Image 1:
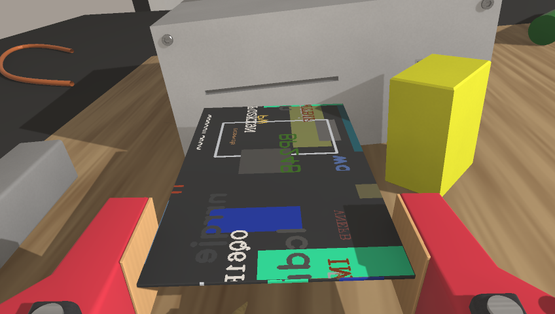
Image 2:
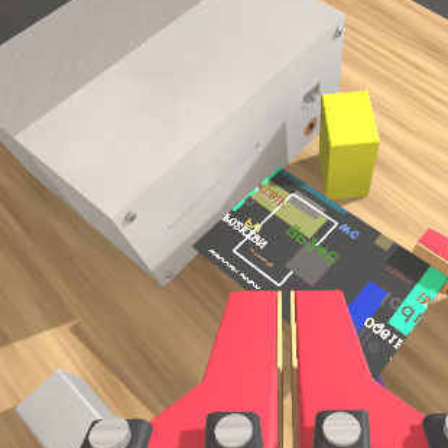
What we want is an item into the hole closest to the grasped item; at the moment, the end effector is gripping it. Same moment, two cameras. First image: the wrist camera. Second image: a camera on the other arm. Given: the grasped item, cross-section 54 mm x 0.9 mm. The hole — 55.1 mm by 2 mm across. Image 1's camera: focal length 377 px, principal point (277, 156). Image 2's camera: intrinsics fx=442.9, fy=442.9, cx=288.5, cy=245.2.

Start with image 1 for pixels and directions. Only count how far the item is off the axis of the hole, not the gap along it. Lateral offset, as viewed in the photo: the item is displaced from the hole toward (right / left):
Right
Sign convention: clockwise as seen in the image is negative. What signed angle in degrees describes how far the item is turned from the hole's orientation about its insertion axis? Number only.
-4.5
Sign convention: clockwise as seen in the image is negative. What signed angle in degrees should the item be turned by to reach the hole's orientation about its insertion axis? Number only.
4.5
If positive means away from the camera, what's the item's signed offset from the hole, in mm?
+4.3 mm
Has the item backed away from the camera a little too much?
Yes
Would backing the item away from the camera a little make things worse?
Yes
